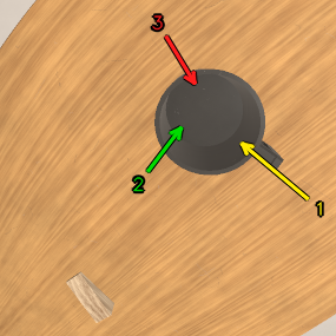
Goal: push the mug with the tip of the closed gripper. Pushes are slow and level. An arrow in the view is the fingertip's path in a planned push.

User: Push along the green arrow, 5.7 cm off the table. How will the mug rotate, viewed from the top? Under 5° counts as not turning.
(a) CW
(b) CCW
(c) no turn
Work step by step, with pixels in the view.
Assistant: The push goes from (148, 170) to (180, 128).
In the view, it goes mostly up.
The center of mass is at (212, 118). Projected to the push's height, it's at (215, 123).
The push's line passes left of the center of mass.
Pushing up, left of the center of mass, turns it clockwise.
Answer: a
